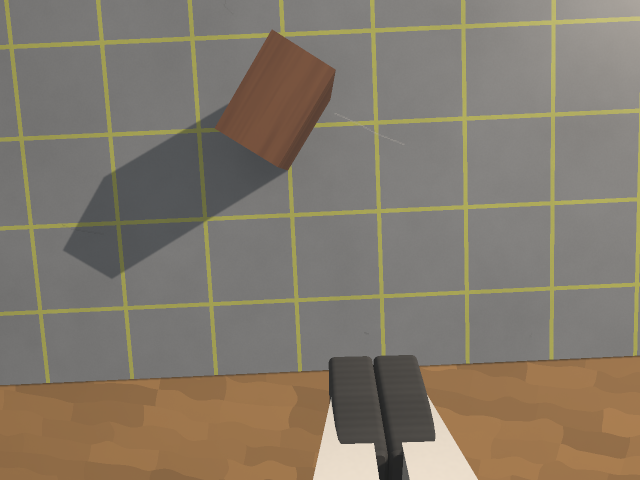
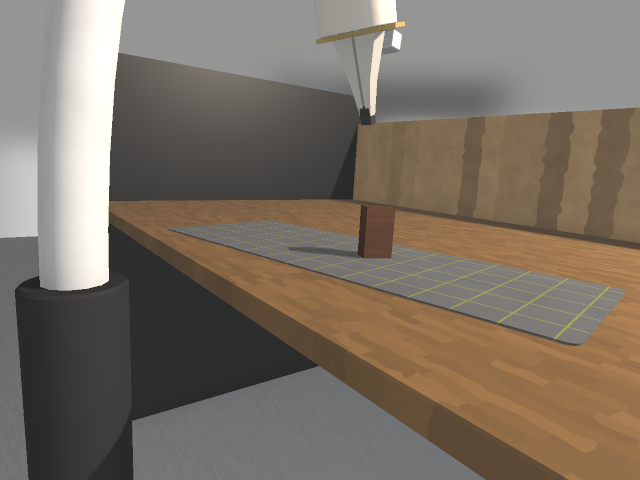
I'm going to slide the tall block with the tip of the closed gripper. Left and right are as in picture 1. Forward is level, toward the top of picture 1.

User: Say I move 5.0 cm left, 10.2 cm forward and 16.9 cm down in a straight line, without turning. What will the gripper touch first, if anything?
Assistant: The tall block
